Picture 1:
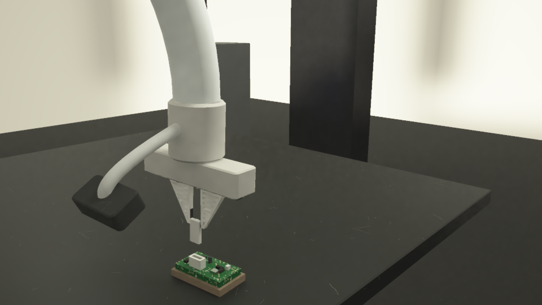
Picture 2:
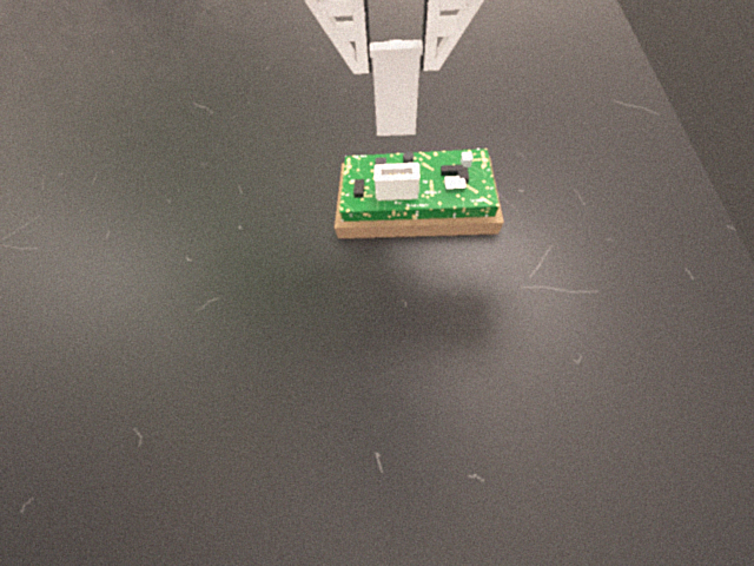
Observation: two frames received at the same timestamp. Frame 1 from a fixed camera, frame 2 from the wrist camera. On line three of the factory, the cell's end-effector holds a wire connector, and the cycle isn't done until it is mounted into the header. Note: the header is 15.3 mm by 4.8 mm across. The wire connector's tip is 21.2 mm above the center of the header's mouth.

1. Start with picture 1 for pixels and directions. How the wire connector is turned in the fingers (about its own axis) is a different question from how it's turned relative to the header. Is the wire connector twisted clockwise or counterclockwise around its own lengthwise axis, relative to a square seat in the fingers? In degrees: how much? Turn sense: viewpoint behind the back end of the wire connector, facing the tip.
counterclockwise, 1 degree

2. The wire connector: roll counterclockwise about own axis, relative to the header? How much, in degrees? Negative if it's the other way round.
1

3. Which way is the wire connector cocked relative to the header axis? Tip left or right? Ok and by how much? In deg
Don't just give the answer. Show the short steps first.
Tip at [195, 242]
20 mm back along its center line: [195, 227]
If it were straight, that would be at [195, 227]
The difference has a component of 0.7 px right
At about 0.83 px/mm, that's 0.7 / 0.83 = 0.8 mm
Its back end leans asin(0.8 / 20) = 2° that way, so its tip points left
=> left, 2 degrees
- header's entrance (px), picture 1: [197, 257]
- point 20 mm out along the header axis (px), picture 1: [196, 242]
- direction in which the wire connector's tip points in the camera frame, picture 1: [-0.04, 0.97, 0.26]
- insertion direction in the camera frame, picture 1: [0.00, 0.96, 0.26]
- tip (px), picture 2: [396, 132]
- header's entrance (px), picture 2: [396, 171]
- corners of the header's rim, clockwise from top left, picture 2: [380, 168], [413, 167], [413, 174], [380, 176]
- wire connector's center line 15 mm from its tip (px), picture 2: [396, 93]
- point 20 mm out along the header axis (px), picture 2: [395, 132]
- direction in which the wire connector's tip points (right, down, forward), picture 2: [0.06, 0.50, 0.87]
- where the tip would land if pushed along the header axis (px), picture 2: [397, 174]
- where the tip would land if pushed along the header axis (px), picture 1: [196, 257]
